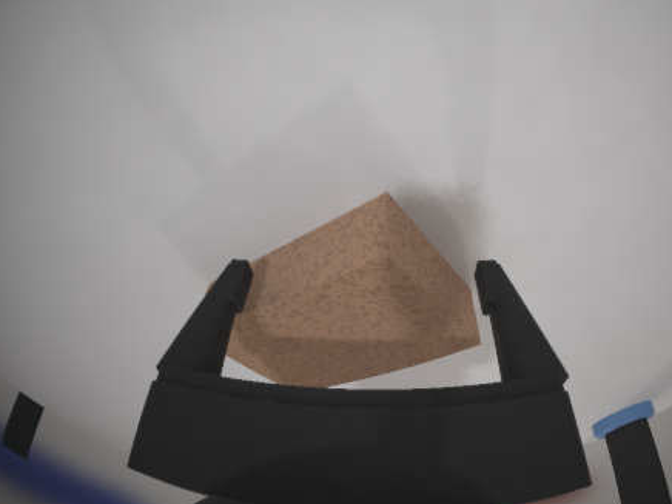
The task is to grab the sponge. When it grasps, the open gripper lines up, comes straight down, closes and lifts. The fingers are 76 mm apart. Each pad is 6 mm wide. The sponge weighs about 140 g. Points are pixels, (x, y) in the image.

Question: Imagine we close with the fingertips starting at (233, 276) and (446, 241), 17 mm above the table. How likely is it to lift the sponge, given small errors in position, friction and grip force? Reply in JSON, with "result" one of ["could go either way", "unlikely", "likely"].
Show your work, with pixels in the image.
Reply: Way in: clear.
The fingers overlap it by 11 mm from their tips.
They meet a corner or a slope.
That's too steep for friction to hold.
Answer: {"result": "unlikely"}
